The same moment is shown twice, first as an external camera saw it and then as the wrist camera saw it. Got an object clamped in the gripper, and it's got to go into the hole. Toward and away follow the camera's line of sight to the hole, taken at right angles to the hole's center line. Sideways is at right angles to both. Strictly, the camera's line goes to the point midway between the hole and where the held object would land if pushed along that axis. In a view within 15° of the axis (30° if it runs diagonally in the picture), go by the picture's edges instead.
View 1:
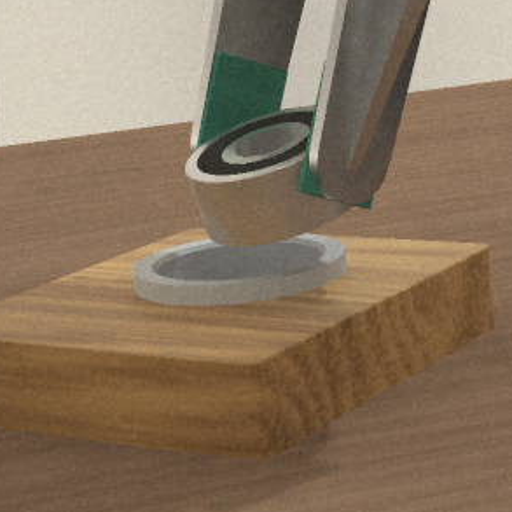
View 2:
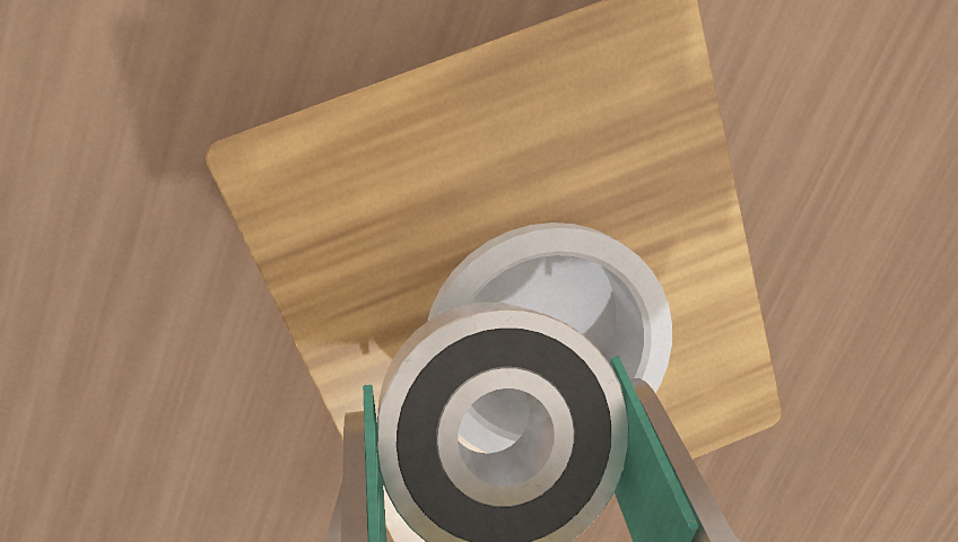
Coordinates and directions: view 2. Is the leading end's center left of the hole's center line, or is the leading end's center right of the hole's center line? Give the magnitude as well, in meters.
0.0166 m left

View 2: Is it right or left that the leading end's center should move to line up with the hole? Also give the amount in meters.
0.0166 m right

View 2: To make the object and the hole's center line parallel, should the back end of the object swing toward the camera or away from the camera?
away

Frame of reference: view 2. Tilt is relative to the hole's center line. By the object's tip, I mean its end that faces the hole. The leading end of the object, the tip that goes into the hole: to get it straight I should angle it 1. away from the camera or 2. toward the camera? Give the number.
2
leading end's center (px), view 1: [287, 206]
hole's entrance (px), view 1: [239, 257]
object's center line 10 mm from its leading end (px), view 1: [274, 170]
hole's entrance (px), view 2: [552, 352]
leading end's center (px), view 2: [488, 411]
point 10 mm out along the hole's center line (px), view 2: [567, 373]
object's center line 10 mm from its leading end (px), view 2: [498, 425]
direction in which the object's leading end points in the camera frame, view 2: [-0.14, -0.01, 0.99]
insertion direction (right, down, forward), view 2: [-0.17, -0.28, 0.94]
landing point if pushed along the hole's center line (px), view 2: [476, 377]
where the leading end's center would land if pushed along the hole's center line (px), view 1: [292, 262]
